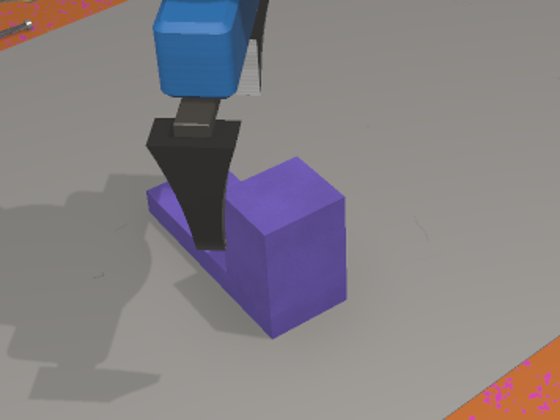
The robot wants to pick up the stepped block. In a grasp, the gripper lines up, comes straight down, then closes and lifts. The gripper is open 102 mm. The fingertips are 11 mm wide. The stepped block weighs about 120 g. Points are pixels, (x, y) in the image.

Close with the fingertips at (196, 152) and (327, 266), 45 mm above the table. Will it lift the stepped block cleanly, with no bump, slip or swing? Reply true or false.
true
